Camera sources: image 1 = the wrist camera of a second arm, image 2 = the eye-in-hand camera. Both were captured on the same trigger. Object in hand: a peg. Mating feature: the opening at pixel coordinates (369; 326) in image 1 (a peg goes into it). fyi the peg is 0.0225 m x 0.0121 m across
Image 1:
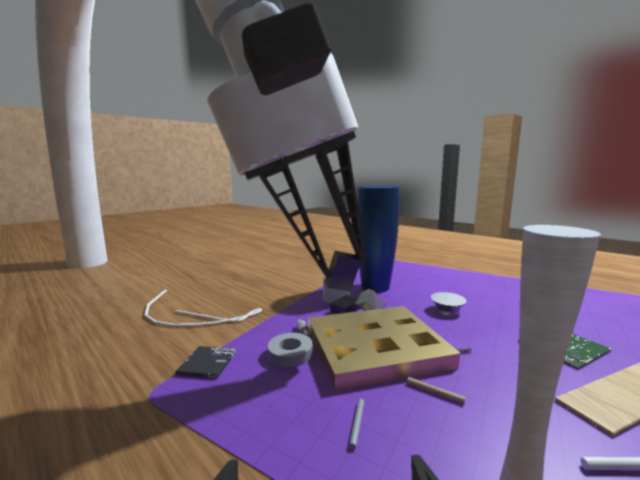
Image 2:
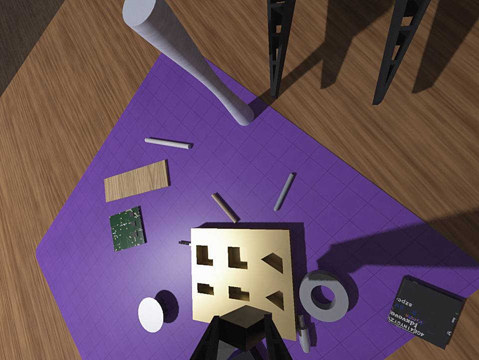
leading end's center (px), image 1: (337, 286)
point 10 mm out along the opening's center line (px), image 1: (369, 317)
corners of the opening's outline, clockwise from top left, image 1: (355, 324), (377, 322), (382, 327), (360, 330)
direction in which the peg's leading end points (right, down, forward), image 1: [-0.28, 0.91, 0.31]
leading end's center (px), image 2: (258, 317)
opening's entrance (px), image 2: (238, 293)
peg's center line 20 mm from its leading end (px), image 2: (242, 327)
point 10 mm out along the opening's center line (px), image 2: (234, 298)
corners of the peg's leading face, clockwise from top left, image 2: (246, 304), (272, 312), (272, 332), (245, 322)
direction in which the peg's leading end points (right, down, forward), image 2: [0.60, 0.22, 0.77]
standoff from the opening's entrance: 48.6 mm
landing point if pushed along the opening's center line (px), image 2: (272, 289)
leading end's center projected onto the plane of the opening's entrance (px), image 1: (337, 335)
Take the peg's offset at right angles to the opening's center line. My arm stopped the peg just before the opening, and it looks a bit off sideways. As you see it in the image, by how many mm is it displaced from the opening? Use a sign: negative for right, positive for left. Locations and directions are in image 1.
+30.3 mm
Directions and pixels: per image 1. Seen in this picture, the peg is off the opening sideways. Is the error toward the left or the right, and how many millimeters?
Toward the left, 30.3 mm
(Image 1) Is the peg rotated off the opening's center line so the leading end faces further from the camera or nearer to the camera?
further
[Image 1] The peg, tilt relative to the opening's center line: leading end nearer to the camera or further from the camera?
further
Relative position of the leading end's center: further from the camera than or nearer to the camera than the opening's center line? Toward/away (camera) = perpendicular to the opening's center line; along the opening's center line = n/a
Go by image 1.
nearer
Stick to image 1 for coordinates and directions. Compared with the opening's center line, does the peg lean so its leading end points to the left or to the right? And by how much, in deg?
17.6 degrees left
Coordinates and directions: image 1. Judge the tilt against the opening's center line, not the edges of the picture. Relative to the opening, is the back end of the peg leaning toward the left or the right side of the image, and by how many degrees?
Toward the right side, 17.6 degrees
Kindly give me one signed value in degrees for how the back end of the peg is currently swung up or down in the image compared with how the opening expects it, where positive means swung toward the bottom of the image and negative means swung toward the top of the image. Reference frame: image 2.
-9.2°
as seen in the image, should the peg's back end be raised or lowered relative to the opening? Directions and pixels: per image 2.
it should be lowered.
